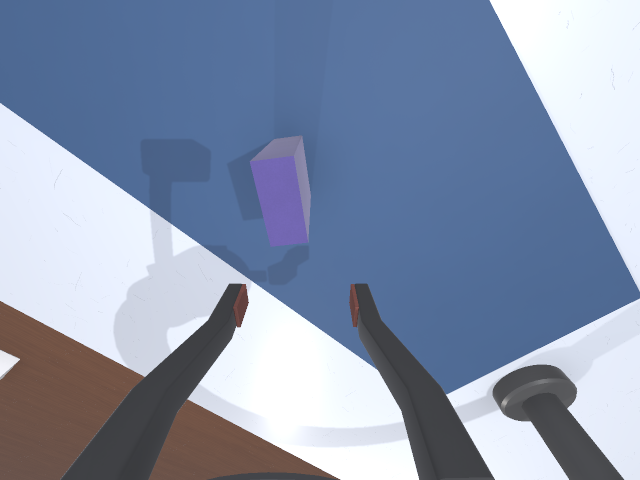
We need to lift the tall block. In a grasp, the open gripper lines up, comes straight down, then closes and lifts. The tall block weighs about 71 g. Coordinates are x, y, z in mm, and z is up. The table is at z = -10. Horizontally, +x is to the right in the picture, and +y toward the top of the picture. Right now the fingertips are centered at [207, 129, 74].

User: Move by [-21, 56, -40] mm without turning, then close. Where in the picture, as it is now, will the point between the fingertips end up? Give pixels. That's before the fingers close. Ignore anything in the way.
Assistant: [266, 182]

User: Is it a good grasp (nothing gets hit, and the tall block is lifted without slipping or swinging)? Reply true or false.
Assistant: true

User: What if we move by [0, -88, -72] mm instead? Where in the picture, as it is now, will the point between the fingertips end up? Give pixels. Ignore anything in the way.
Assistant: [306, 314]

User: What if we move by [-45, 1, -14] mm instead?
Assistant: [230, 278]
